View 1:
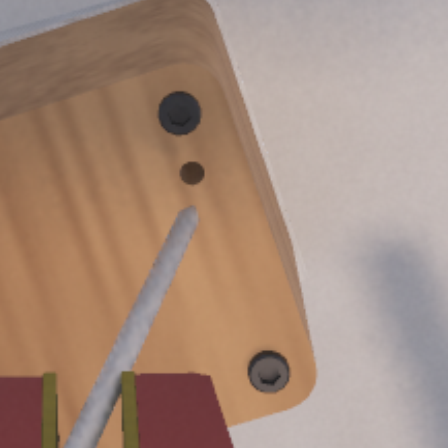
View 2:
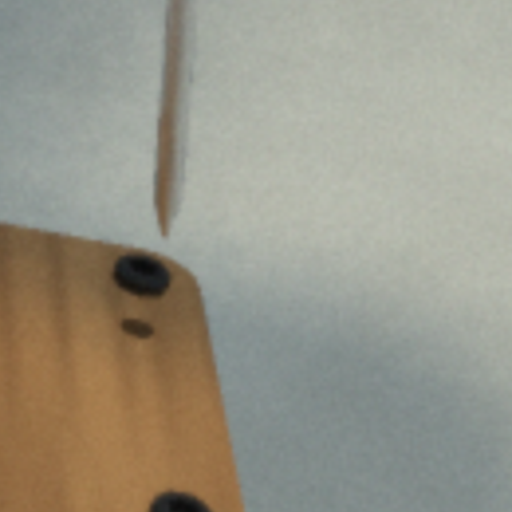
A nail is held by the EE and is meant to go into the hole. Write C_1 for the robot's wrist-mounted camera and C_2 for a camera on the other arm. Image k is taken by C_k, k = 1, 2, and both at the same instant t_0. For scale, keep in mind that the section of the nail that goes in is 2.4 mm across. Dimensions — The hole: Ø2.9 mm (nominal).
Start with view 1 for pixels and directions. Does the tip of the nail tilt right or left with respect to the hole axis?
right
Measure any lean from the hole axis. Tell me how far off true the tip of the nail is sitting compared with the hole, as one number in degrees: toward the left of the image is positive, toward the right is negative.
-11°
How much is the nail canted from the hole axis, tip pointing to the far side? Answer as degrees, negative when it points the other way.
-2
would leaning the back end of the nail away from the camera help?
no
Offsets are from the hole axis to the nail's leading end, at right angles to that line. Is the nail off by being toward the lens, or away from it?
Away from the lens, 1 mm.
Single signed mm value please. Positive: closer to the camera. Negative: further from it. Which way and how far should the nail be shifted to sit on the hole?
1
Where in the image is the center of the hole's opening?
[192, 173]
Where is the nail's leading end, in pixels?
[193, 206]
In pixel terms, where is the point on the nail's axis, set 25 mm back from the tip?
[148, 301]
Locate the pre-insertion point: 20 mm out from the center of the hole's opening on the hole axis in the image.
[194, 232]
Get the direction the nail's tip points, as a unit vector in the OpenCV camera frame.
[0.24, -0.27, 0.93]
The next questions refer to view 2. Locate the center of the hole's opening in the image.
[136, 328]
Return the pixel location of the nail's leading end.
[164, 237]
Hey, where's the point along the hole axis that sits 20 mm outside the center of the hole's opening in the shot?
[200, 125]
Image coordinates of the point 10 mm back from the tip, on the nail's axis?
[172, 130]
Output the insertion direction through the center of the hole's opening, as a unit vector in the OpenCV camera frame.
[-0.21, 0.88, 0.43]
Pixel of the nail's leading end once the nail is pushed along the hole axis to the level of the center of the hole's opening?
[135, 332]
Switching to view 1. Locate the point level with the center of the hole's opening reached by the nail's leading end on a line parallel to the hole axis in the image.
[192, 179]
